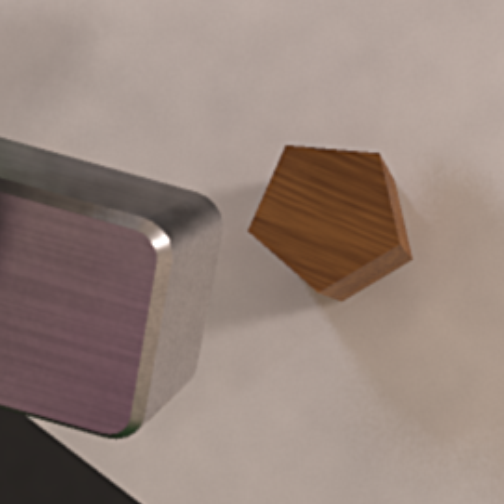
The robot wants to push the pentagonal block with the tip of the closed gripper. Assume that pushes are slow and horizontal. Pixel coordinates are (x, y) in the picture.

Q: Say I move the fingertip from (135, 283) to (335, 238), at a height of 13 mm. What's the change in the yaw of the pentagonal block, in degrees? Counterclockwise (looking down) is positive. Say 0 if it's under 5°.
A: 0
